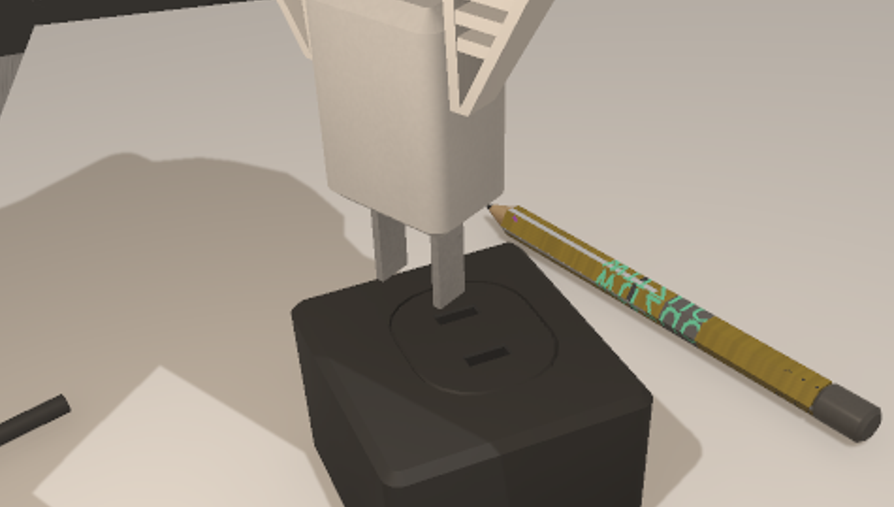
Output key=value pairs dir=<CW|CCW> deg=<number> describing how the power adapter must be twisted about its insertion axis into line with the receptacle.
dir=CW deg=27
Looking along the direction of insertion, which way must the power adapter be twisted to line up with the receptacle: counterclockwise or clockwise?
clockwise
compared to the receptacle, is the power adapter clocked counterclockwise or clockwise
counterclockwise
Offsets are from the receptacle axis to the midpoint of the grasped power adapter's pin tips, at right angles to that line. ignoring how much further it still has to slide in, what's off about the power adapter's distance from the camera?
it's too far
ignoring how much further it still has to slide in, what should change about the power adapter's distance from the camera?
make it closer
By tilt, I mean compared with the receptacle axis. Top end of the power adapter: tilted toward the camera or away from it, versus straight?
Toward
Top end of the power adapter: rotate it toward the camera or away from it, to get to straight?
Away
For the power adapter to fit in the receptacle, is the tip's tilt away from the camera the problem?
Yes
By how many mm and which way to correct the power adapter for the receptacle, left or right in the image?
8.3 mm right
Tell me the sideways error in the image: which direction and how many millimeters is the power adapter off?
Left, 8.3 mm
